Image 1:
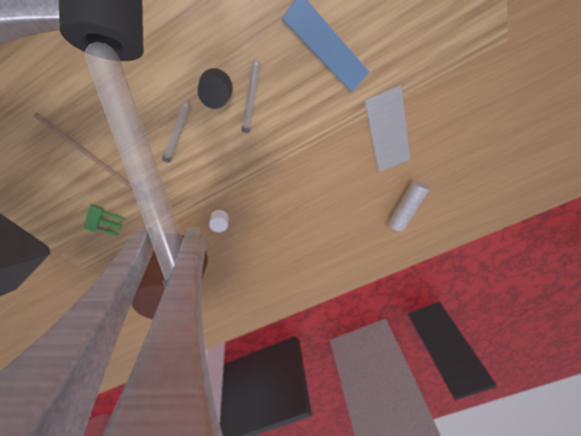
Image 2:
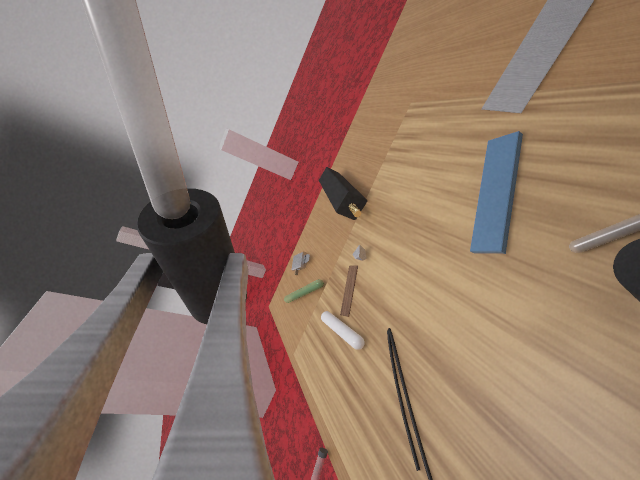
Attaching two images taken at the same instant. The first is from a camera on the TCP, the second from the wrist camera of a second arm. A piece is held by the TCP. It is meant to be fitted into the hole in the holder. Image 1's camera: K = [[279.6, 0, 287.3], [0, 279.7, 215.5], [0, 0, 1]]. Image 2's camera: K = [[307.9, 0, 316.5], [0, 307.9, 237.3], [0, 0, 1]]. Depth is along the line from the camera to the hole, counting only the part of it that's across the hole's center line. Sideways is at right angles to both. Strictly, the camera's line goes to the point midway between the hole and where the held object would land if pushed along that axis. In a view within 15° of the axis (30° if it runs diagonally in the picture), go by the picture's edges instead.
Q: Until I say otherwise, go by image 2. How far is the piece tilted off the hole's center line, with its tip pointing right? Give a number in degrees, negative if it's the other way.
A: -7
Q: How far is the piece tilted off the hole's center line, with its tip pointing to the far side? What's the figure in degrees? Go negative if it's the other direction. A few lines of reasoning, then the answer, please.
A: If it were straight, the piece would be seen about 50° from end-on
It's seen about 66° from end-on
Its back end leans 66 - 50 = 16° to the far side, so its tip points to the near side
=> -16
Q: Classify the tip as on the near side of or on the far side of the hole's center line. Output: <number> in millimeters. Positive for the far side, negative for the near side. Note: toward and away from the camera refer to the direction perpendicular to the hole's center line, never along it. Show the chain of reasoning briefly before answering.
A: Image 2: tip at (176, 216), hole at (178, 213)
Image 1: tip at (97, 45), hole at (104, 44)
Let g be the gap along the axis, d the offset away from image 2's camera, and s the offset to the right in image 2
s ≈ -0.9 mm
In image 2 it looks -0.6 mm out along the axis: 0.76 g + 0.64 d = -0.6
In image 1 it looks 0.5 mm out along the axis: 0.91 g - 0.33 d + 0.26 s = 0.5
Solving: g = 0.3 mm, d = -1.3 mm
=> -1.3
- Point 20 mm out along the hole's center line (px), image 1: (106, 116)
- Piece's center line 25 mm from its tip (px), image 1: (128, 131)
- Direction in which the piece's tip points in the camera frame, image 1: [-0.30, -0.95, -0.08]
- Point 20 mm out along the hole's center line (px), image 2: (145, 140)
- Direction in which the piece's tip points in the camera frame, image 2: [0.03, 0.85, 0.52]
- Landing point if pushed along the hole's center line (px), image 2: (176, 218)
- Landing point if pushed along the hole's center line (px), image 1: (97, 43)
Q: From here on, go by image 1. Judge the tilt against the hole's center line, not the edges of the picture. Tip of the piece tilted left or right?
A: Left
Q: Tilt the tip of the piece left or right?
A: Right
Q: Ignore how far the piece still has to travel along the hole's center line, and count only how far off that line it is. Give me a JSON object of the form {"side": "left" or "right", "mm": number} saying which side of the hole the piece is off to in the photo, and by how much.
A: {"side": "left", "mm": 1.6}
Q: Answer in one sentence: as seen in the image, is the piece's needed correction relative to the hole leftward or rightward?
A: Its needed correction is rightward.
